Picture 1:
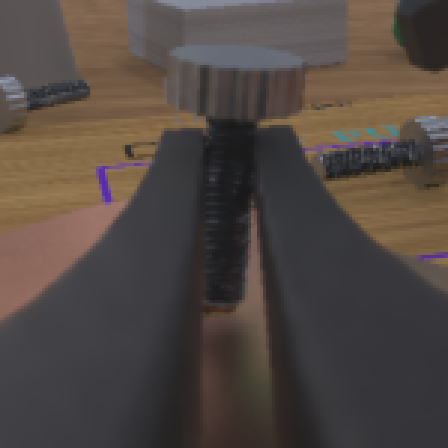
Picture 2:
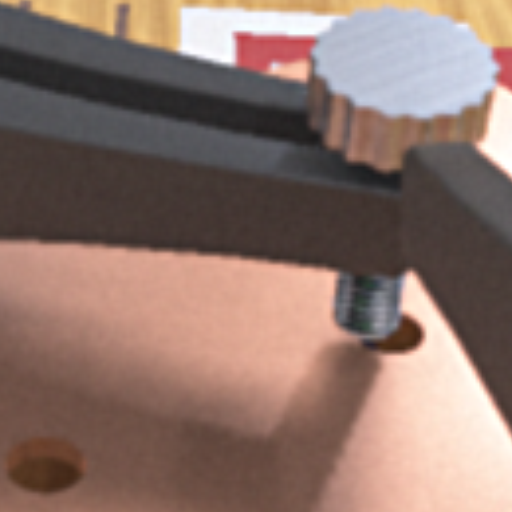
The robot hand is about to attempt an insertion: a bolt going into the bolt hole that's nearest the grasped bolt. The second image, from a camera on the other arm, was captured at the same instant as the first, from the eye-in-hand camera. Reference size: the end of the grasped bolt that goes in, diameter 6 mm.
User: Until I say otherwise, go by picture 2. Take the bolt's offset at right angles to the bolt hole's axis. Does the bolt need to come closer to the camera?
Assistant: No.
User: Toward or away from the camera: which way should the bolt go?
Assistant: Away from the camera
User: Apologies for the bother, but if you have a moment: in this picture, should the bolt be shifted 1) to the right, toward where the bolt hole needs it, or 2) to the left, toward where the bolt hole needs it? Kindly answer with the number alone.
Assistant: 1
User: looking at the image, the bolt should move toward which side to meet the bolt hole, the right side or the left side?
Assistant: the right side
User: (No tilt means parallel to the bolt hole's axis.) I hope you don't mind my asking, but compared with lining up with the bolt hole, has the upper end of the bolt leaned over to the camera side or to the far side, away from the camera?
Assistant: Camera side
